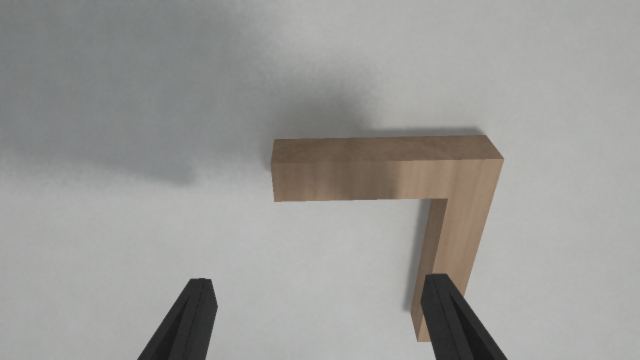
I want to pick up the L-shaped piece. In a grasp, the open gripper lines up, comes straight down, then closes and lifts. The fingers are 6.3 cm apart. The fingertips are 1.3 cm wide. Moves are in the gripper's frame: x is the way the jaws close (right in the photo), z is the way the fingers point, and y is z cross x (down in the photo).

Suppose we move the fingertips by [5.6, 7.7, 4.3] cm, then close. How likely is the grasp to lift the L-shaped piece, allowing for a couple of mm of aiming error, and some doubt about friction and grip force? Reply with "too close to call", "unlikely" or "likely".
likely

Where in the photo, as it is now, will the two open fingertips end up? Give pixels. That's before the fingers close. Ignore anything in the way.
[367, 322] and [491, 319]

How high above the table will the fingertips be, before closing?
0.7 cm
